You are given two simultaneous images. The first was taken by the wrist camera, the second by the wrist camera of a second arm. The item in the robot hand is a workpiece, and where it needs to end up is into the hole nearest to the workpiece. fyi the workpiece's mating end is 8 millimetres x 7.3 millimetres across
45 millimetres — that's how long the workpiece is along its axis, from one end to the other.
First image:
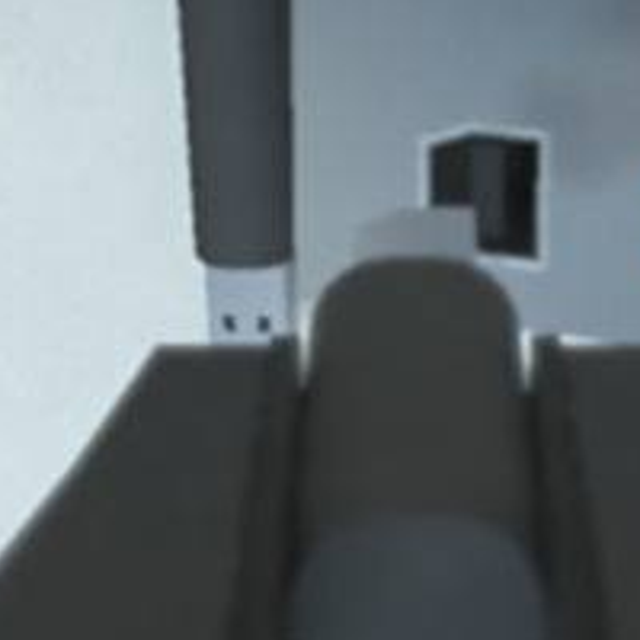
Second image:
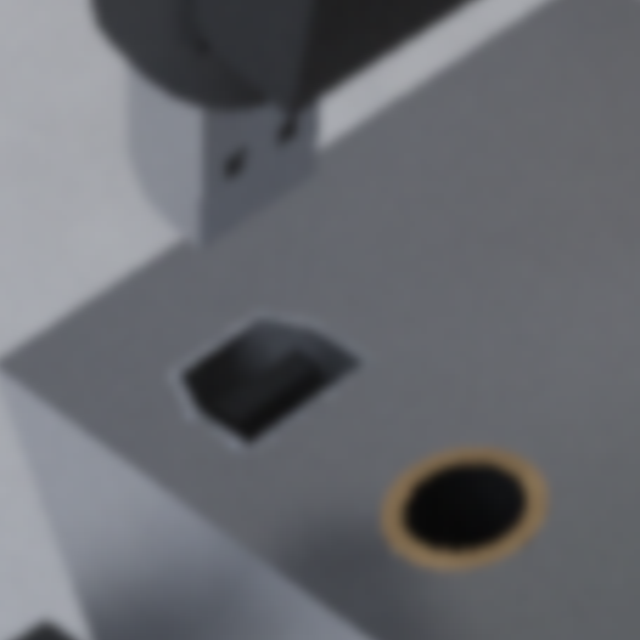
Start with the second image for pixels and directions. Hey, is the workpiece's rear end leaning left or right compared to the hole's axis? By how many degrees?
10° right
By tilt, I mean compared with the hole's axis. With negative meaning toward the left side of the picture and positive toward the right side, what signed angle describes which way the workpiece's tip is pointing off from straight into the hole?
-10°
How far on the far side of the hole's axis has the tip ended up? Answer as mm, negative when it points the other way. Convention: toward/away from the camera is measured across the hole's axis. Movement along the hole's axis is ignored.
-0.3
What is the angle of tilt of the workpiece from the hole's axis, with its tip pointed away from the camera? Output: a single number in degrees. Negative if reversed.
17
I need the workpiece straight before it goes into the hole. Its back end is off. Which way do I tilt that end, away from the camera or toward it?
Away from the camera.
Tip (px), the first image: (414, 267)
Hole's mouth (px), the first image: (483, 193)
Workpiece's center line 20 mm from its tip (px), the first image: (415, 397)
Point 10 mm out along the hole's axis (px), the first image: (434, 242)
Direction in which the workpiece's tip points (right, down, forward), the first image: [0.00, -0.23, 0.97]
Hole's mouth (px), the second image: (263, 374)
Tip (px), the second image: (213, 172)
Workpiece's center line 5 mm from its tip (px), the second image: (214, 112)
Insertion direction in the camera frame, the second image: [0.09, 0.75, 0.65]
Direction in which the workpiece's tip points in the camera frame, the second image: [-0.16, 0.57, 0.80]
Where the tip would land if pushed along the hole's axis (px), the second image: (267, 376)
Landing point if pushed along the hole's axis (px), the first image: (487, 194)
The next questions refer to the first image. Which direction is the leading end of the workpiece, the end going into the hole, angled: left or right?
left
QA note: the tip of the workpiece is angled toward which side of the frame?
Left
